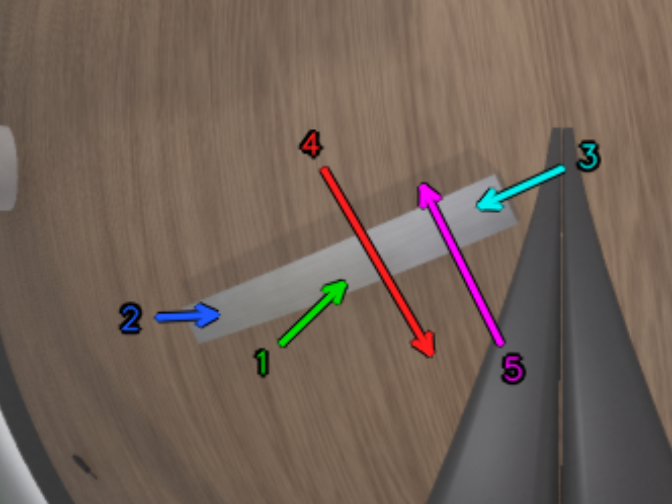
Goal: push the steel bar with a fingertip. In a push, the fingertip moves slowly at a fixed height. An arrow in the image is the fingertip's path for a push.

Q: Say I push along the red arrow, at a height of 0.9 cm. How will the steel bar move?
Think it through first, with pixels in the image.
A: The push goes from (324, 170) to (430, 352).
In the image, it goes mostly down.
The center of mass is at (318, 276).
The push's line passes right of the center of mass.
Pushing down, right of the center of mass, turns it clockwise.
Answer: It slides, and turns clockwise by about 35° (seen from above).
